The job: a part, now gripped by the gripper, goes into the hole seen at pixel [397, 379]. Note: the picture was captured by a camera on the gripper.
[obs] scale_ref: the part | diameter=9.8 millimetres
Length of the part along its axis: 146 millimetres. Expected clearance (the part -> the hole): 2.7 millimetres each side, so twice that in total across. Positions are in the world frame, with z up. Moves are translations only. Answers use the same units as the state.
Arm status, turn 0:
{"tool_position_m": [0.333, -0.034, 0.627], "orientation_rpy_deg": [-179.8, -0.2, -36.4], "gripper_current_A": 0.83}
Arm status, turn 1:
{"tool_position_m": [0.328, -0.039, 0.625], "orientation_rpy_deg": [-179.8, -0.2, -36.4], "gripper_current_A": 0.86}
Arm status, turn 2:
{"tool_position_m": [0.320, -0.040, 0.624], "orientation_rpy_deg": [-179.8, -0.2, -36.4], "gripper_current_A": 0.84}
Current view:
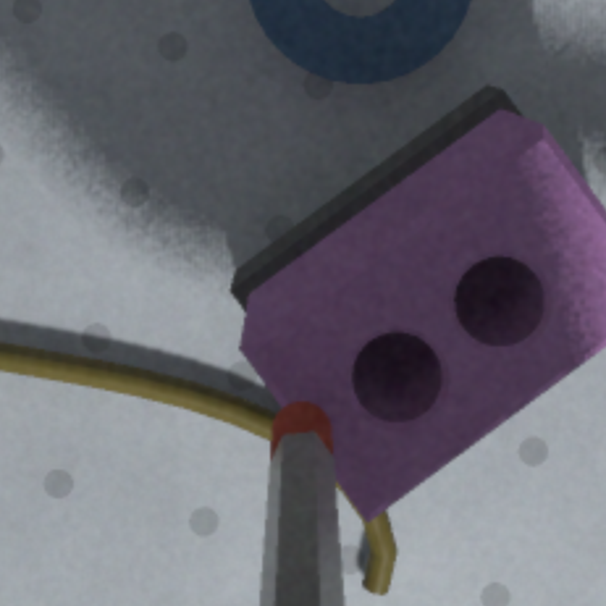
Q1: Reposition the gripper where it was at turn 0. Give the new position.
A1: [0.333, -0.034, 0.627]
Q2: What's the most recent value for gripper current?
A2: 0.84 A
